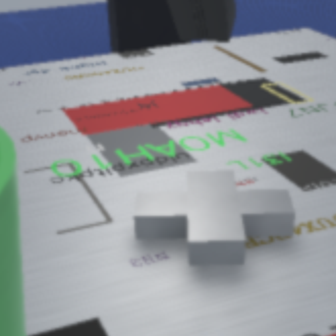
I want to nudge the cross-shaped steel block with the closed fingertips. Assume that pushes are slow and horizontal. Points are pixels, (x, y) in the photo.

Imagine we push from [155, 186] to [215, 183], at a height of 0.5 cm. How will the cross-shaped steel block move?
It slides, and turns clockwise by about 30° (seen from above).
